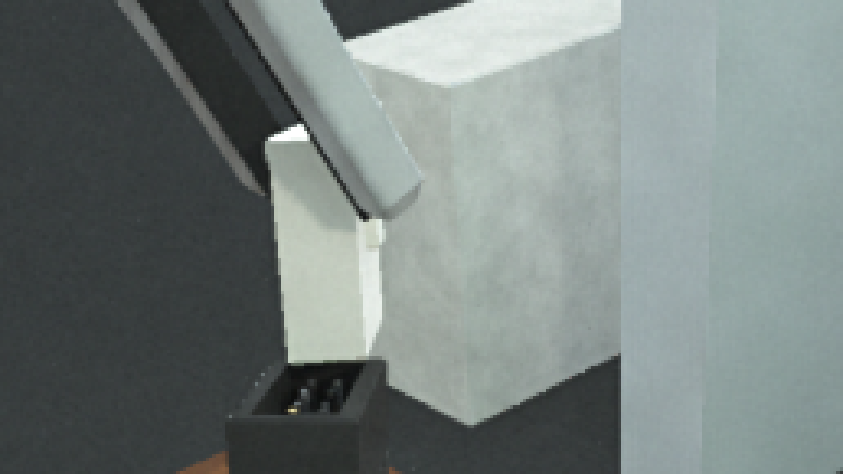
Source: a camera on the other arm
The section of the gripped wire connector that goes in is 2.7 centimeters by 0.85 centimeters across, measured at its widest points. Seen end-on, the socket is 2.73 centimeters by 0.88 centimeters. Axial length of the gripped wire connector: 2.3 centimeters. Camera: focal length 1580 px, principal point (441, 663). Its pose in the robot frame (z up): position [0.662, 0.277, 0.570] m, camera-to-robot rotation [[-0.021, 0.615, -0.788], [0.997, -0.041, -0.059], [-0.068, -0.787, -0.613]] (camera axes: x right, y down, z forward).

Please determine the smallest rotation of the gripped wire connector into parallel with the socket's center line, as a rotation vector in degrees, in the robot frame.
[-2, 0, -1]
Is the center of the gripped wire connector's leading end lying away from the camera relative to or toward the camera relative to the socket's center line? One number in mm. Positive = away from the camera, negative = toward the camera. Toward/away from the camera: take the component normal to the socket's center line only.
+19
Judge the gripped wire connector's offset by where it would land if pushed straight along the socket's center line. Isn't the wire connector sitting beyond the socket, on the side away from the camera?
Yes
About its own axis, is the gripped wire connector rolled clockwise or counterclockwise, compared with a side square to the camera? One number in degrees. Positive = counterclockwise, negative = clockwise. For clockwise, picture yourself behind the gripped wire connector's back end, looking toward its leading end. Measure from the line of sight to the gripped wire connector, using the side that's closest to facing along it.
-6
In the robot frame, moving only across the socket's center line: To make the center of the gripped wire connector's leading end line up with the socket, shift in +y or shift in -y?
-y
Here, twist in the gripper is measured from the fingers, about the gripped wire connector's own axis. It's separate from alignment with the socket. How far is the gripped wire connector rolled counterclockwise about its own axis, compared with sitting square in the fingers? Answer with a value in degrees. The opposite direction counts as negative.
-29
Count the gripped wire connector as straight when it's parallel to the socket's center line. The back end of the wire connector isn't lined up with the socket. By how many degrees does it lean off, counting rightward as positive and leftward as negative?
-2°
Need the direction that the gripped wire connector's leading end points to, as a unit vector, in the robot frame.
[0.28, 0.00, -0.96]
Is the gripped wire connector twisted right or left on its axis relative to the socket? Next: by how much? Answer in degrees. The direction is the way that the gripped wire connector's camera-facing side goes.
Right, 1°
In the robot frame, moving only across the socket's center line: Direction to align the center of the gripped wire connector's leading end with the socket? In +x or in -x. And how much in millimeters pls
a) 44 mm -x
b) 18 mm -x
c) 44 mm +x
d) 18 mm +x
d
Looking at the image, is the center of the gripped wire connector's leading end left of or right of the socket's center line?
Right
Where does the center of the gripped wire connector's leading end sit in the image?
(339, 340)
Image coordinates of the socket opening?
(312, 385)
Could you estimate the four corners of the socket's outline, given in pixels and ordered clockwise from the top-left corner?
(289, 361), (366, 361), (339, 414), (249, 414)
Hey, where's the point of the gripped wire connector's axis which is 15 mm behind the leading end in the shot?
(328, 206)
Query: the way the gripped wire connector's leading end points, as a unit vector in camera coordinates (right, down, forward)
[0.06, 0.93, 0.37]
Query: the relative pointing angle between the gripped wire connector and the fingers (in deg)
31°
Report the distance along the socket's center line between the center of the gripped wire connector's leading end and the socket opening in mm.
1 mm
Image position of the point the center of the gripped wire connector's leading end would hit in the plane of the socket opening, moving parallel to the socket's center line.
(339, 353)
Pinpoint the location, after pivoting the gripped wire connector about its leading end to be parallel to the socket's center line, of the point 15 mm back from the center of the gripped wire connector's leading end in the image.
(333, 206)
